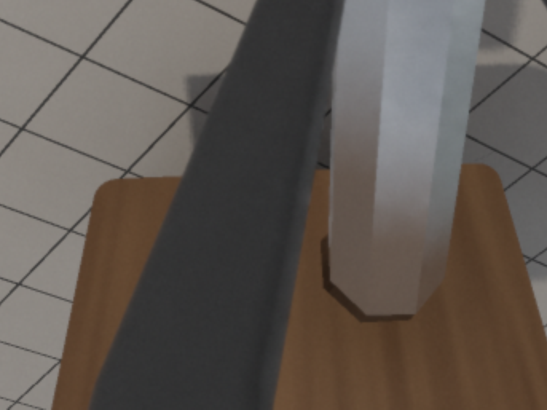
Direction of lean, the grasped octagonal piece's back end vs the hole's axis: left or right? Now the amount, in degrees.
0 deg
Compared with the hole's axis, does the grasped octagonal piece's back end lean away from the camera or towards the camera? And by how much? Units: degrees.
Away, 1 deg
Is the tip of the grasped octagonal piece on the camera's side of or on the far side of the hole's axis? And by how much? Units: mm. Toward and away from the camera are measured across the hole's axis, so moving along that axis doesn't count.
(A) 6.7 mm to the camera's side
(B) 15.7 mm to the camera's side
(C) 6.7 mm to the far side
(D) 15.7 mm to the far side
A
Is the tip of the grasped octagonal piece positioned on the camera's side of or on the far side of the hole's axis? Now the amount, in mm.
Camera's side, 6.7 mm
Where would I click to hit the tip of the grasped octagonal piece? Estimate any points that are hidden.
(384, 259)
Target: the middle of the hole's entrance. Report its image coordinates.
(377, 261)
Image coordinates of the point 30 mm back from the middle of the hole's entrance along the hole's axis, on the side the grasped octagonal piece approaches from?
(385, 167)
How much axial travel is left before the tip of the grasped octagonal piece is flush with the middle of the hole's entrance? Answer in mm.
12.0 mm
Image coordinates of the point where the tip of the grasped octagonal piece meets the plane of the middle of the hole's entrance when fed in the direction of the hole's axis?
(381, 295)
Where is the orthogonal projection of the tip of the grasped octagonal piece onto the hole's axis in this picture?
(380, 226)
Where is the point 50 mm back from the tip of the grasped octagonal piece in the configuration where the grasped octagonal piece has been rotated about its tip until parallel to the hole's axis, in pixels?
(400, 77)
